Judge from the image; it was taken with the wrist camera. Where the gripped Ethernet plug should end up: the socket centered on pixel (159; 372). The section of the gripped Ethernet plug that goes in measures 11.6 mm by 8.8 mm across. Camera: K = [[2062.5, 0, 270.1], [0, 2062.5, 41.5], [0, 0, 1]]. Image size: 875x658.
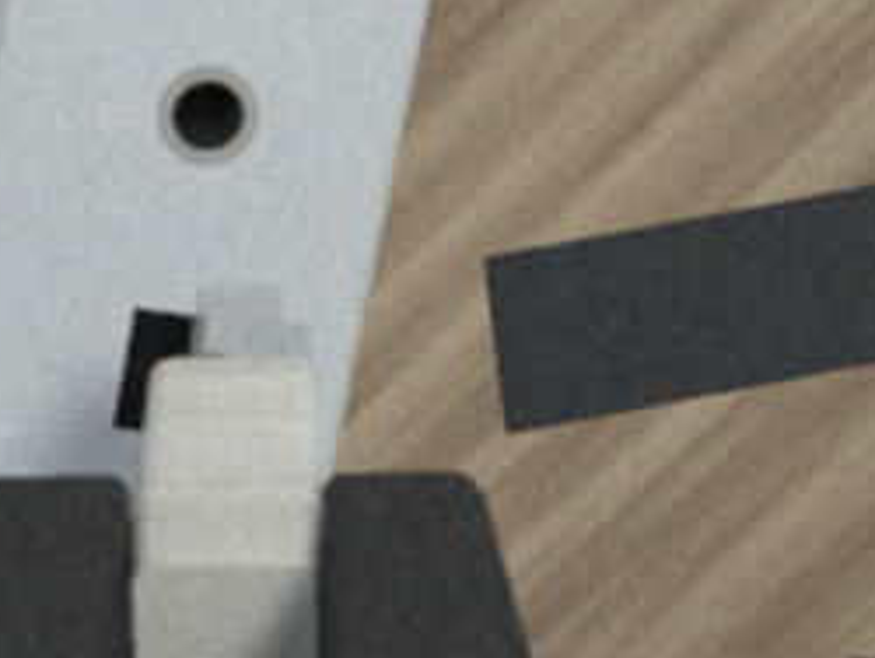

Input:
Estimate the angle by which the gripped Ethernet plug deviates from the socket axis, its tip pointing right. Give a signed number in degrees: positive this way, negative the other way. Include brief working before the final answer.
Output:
Tip at [241, 350]
30 mm back along its center line: [231, 570]
If it were straight, that would be at [299, 511]
The difference has a component of 82.8 px left
At about 15.43 px/mm, that's 82.8 / 15.43 = 5.4 mm
Its rear end leans asin(5.4 / 30) = 10° that way, so its tip points right
=> +10
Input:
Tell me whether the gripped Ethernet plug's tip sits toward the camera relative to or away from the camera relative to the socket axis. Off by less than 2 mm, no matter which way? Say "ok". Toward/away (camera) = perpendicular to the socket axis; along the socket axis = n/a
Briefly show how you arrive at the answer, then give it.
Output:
Tip at [241, 350], socket at [159, 372]
Gap along the axis ≈ 26.2 mm
Pushed straight in, it lands at [205, 250]
Its miss has a component of 102.9 px toward the camera
Scale that way ≈ 10.33 px/mm
Offset = 102.9 / 10.33 = 10.0 mm
=> Toward
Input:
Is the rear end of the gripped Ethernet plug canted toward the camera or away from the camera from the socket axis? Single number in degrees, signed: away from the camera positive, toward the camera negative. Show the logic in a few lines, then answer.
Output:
Tip at [241, 350]
30 mm back along its center line: [231, 570]
If it were straight, that would be at [299, 511]
The difference has a component of 40.1 px away from the camera
At about 14.13 px/mm, that's 40.1 / 14.13 = 2.8 mm
Its rear end leans asin(2.8 / 30) = 5° that way, so its tip points toward the camera
=> +5
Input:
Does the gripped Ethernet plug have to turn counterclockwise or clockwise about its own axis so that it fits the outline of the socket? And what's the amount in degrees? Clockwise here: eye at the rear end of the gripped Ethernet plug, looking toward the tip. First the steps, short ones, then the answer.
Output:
Across its tip, its midline runs from [185, 351] to [297, 349]
Matched to the socket, that would run from [186, 340] to [296, 360]
So it's rolled about 13° counterclockwise
=> Clockwise, 13°
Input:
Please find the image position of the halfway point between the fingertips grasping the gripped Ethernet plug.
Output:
[229, 591]
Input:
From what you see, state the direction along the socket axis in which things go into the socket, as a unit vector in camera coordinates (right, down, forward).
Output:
[-0.14, -0.20, 0.97]
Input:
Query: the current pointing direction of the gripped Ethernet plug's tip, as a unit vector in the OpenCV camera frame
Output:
[0.01, -0.34, 0.94]
